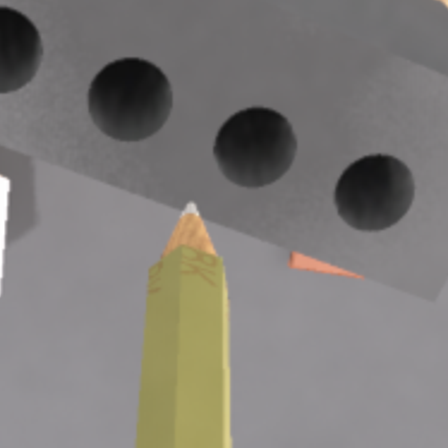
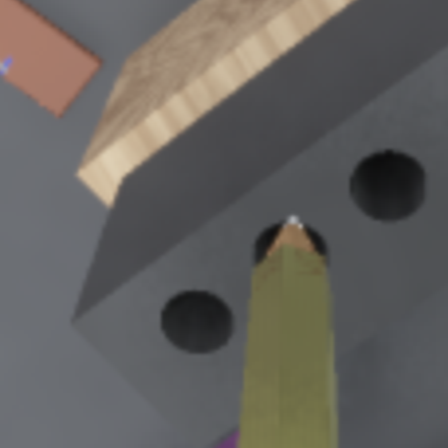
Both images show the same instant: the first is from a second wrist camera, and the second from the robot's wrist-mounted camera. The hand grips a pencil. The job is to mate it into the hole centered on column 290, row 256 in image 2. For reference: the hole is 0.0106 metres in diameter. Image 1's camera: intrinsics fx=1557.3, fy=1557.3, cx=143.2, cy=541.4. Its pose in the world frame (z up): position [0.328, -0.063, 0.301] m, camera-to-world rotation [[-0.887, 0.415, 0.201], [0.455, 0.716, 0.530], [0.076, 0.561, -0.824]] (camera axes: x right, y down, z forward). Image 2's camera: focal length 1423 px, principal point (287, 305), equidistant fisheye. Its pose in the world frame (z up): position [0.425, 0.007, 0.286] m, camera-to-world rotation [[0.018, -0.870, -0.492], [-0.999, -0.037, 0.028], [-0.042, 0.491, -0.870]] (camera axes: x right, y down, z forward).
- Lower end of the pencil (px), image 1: (190, 206)
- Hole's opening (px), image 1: (255, 147)
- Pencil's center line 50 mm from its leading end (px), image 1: (184, 415)
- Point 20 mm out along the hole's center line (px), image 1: (278, 208)
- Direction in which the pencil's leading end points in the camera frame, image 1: [0.04, -0.58, 0.81]
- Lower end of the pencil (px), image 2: (293, 219)
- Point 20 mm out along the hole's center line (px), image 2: (283, 329)
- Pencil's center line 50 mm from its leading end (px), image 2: (290, 393)
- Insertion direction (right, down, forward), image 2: [0.04, -0.49, 0.87]
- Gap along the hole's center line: 8.6 mm
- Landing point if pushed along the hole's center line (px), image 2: (295, 191)
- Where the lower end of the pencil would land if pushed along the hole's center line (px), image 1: (184, 180)
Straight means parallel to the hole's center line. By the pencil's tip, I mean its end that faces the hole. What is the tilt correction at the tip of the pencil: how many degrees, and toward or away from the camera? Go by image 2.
6° toward the camera
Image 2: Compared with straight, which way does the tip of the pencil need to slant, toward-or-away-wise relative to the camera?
Toward the camera
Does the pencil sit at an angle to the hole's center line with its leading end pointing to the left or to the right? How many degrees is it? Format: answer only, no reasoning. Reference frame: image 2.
Left, 1°
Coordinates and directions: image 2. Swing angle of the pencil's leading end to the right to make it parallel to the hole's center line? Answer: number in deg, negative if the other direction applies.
1
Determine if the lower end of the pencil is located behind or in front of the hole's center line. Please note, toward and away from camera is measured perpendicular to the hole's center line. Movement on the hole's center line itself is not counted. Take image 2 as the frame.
In front
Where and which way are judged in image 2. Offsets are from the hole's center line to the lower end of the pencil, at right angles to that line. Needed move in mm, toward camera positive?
-9.9 mm
